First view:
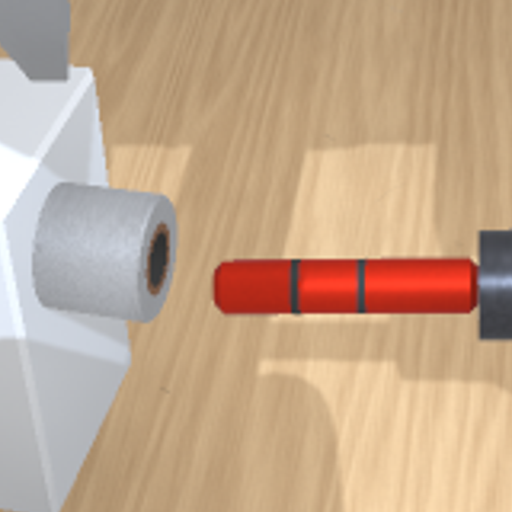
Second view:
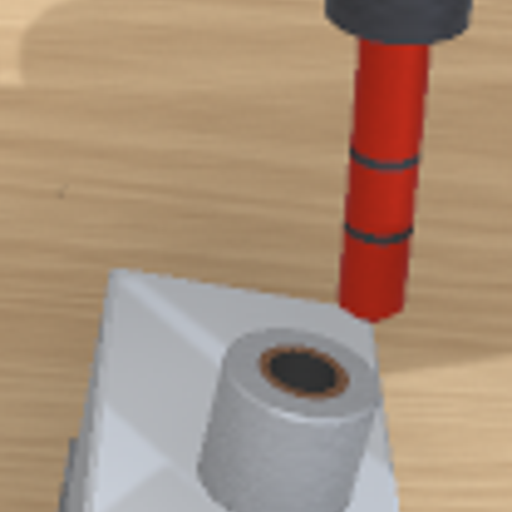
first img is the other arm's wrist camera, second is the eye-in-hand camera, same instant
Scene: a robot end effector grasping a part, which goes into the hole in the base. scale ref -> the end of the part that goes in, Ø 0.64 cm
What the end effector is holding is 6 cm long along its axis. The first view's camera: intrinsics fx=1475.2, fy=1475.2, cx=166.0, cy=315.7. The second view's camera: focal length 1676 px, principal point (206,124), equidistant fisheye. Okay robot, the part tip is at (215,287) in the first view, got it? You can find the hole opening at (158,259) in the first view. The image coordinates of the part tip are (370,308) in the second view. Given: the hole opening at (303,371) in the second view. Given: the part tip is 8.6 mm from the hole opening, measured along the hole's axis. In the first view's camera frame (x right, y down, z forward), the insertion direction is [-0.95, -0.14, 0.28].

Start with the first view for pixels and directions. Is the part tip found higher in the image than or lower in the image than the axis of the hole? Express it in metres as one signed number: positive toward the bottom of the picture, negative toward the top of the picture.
0.0024
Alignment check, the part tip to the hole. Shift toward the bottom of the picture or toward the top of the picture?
Up
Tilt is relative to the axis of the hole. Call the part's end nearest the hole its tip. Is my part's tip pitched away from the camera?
No.
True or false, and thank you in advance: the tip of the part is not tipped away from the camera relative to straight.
True
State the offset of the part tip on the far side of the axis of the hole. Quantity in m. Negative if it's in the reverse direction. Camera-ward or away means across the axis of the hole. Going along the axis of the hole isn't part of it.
-0.0039
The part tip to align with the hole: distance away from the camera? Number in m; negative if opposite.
0.0039
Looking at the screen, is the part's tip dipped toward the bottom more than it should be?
Yes
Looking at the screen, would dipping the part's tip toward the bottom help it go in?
No
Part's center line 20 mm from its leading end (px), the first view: (388,286)
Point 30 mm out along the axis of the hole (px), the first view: (405,293)
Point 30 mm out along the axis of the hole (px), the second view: (376,89)
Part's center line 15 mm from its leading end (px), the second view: (383,168)
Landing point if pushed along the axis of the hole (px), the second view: (349,383)
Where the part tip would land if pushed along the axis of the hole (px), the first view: (146,277)
